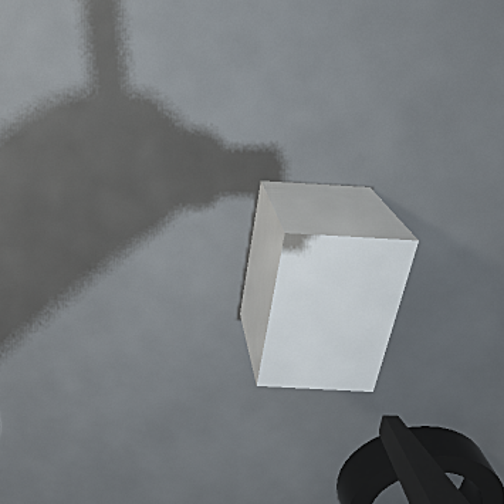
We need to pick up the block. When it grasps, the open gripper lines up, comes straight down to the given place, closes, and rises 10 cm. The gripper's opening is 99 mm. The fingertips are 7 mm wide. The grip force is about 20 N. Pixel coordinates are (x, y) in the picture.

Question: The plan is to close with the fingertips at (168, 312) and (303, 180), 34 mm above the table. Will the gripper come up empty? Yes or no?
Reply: Yes
